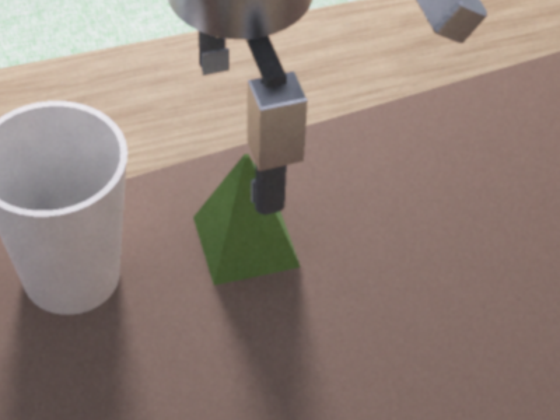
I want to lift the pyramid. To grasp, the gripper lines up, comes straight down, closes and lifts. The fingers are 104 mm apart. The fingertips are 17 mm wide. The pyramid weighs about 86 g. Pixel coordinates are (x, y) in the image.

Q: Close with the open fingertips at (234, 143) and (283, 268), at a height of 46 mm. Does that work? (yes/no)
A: yes
